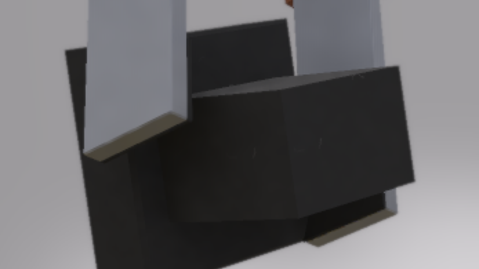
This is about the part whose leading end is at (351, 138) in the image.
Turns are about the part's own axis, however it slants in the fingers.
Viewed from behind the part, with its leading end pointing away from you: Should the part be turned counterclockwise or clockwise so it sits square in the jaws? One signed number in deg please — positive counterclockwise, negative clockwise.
28
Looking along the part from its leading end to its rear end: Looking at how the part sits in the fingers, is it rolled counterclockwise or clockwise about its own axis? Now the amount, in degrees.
counterclockwise, 28 degrees
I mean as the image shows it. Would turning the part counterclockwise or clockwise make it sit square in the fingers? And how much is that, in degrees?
clockwise, 28 degrees
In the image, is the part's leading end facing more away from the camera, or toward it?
toward
